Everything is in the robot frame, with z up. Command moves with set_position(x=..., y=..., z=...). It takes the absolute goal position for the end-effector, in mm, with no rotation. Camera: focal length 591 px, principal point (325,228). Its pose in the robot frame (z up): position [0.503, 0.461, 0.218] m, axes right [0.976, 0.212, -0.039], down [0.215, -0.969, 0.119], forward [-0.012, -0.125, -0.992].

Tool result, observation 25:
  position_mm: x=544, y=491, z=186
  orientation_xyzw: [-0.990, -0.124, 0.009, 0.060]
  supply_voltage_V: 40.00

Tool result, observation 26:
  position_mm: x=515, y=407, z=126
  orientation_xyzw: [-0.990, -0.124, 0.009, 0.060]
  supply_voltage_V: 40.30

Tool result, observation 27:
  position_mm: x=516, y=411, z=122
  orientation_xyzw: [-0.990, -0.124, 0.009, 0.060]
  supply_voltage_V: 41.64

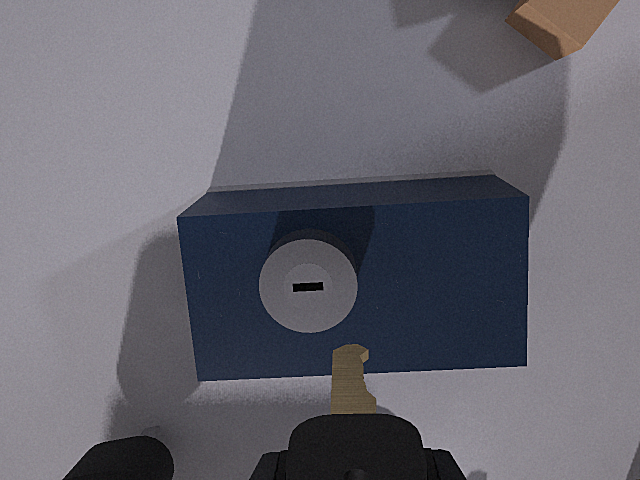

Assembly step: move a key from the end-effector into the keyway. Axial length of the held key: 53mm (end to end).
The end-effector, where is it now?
x=516, y=411, z=122
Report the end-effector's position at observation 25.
x=544, y=491, z=186
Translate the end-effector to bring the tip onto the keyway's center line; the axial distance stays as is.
set_position(x=503, y=409, z=122)
